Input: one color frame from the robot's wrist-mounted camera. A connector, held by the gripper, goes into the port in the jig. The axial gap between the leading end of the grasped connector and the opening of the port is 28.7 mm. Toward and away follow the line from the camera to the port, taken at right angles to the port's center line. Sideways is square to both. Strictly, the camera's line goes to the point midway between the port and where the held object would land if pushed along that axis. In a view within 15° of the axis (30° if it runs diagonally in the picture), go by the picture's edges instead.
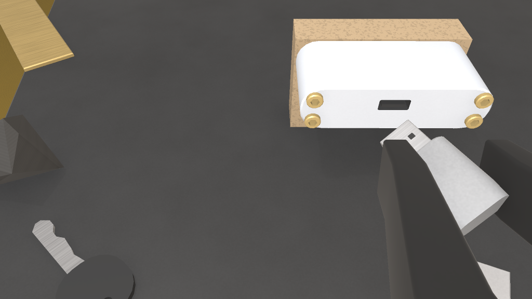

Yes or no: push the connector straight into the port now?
No. Swing the connector's rear end 24 deg left and 15 deg toward the camera, pivoting on its leading end. Twist it 31 deg clockwise, as seen from its rear end. Shift the connector 3.0 mm right and 13.7 mm away from the camera. Then push it straight in.
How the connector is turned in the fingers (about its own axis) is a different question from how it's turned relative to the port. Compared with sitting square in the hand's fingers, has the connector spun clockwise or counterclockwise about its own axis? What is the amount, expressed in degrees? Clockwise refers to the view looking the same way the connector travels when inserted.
30 deg counterclockwise
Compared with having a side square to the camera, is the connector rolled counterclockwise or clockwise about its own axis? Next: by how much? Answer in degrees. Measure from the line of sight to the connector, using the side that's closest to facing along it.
11 deg clockwise
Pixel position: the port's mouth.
(394, 105)
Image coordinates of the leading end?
(394, 133)
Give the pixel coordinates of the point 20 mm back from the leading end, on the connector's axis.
(437, 173)
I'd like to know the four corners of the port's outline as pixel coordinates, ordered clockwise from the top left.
(379, 99), (411, 100), (408, 110), (377, 110)
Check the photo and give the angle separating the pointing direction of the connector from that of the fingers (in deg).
36
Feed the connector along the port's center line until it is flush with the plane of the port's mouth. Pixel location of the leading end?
(378, 83)
